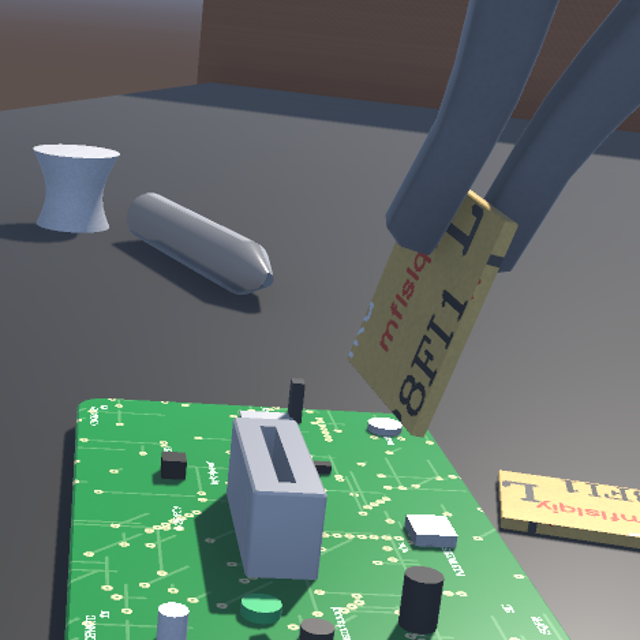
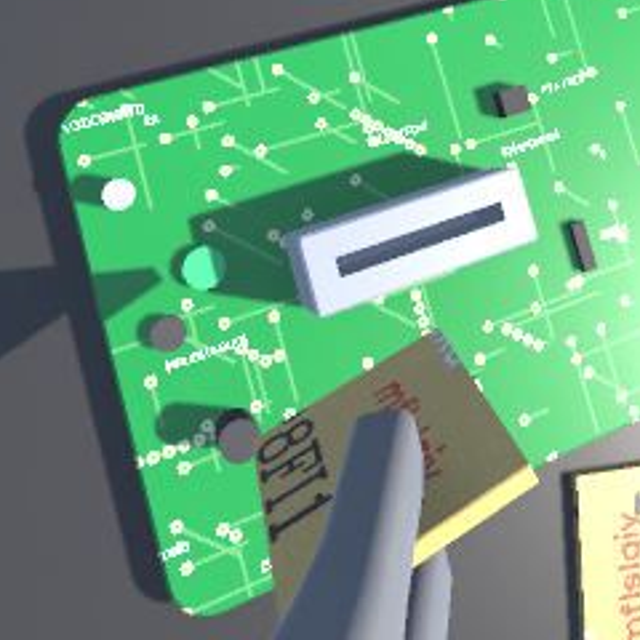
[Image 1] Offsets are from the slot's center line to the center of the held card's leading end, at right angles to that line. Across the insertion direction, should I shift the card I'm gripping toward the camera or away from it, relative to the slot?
I should shift it away from the camera.

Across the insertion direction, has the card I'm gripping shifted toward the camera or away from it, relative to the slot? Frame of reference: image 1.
It has shifted toward the camera.

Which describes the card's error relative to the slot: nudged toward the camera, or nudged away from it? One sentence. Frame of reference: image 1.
It's nudged toward the camera.

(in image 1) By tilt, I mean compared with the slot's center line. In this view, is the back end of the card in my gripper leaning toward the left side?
No

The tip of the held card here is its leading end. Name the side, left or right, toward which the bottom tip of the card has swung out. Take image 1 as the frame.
left

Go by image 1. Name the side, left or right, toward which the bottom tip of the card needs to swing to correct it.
right

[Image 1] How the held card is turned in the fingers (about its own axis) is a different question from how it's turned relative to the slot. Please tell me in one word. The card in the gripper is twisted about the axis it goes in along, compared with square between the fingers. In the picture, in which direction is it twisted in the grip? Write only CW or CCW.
CCW

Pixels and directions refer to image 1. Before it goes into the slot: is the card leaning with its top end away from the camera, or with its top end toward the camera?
toward

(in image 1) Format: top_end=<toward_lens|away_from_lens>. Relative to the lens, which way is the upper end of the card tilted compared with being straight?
top_end=toward_lens

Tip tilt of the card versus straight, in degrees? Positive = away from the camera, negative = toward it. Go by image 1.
+2°

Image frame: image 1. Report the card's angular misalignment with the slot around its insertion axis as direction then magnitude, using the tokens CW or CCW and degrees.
CCW 13

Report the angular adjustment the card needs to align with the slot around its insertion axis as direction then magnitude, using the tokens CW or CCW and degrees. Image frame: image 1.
CW 13

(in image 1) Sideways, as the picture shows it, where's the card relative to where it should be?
Too far right

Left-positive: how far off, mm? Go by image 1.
-14.9 mm
